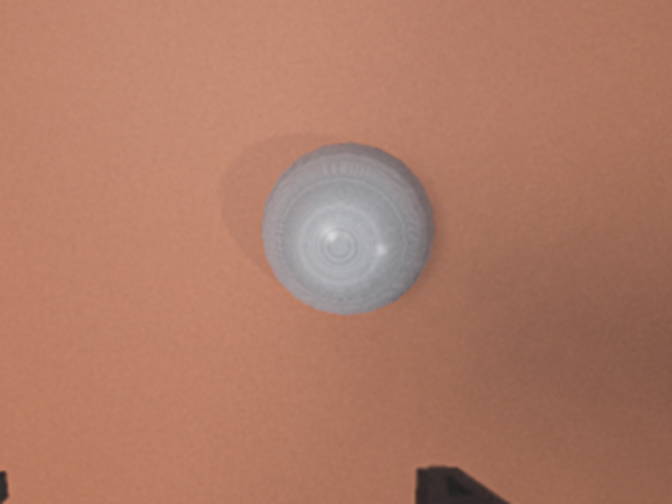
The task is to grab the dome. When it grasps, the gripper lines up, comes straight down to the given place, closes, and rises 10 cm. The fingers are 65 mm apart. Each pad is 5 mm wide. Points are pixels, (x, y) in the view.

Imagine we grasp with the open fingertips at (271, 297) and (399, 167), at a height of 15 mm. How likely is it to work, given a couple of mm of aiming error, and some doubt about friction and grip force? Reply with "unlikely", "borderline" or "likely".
borderline
